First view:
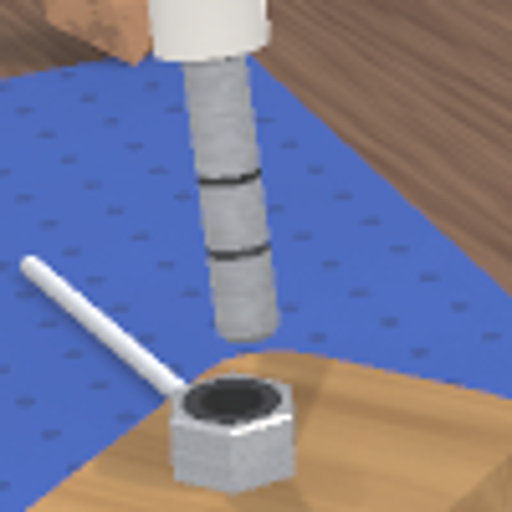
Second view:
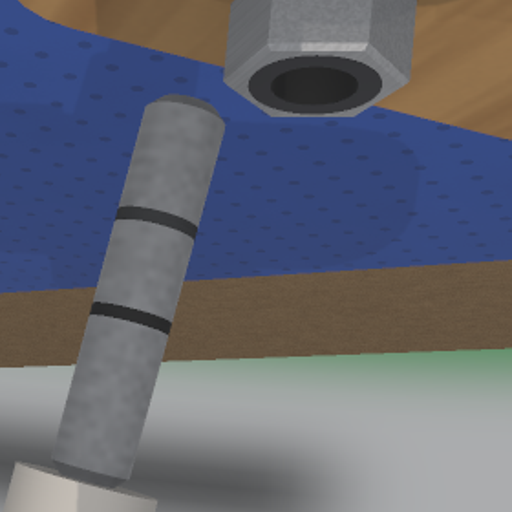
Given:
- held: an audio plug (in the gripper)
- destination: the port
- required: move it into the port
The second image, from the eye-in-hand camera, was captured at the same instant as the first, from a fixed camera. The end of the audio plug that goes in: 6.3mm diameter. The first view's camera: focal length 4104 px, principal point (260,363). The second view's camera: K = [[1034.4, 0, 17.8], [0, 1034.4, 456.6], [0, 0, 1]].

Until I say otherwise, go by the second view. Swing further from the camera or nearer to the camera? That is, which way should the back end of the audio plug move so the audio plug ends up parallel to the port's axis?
nearer

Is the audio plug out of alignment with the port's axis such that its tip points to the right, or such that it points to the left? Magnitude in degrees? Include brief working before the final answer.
Tip at (188,105)
30 mm back along its center line: (86,480)
If it were straight, that would be at (148,492)
The difference has a component of 65.7 px to the left
At about 13.06 px/mm, that's 65.7 / 13.06 = 5.0 mm
Its back end leans asin(5.0 / 30) = 10° that way, so its tip points to the right
Answer: right, 10°

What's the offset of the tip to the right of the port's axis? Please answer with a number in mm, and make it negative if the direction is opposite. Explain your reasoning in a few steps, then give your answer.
Tip at (188,105), port at (314,86)
Gap along the axis ≈ 2.4 mm
Pushed straight in, it lands at (191,75)
Its miss has a component of 123.4 px to the left
Scale that way ≈ 13.24 px/mm
Offset = 123.4 / 13.24 = 9.3 mm
Answer: -9.3
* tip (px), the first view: (249,337)
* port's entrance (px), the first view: (231,400)
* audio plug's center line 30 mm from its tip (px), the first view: (212,47)
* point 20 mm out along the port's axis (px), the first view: (220,217)
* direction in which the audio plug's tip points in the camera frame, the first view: [0.12, 0.95, 0.28]
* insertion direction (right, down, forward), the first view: [0.05, 0.89, 0.44]
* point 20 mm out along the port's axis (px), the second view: (290,342)
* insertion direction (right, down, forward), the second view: [0.11, -0.99, 0.08]
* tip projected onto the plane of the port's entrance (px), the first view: (250,358)
